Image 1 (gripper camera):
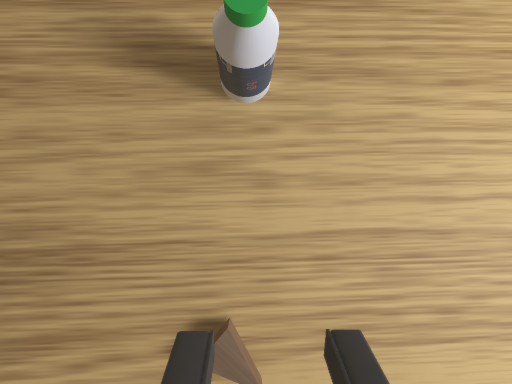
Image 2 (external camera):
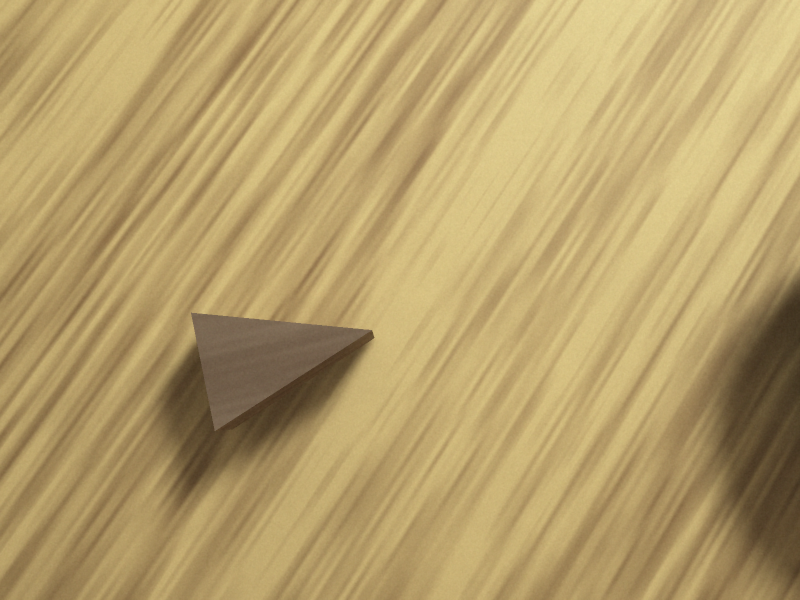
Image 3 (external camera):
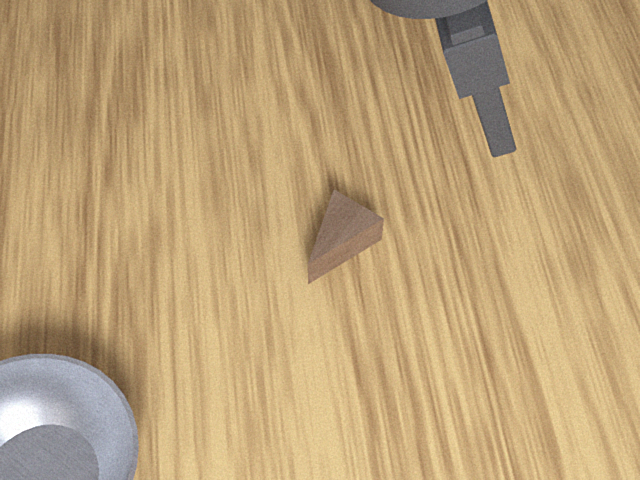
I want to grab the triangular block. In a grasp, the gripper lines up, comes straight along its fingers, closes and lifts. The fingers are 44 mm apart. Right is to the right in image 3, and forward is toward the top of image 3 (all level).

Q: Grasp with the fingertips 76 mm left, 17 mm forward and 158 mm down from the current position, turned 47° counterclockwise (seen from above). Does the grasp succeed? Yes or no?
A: Yes
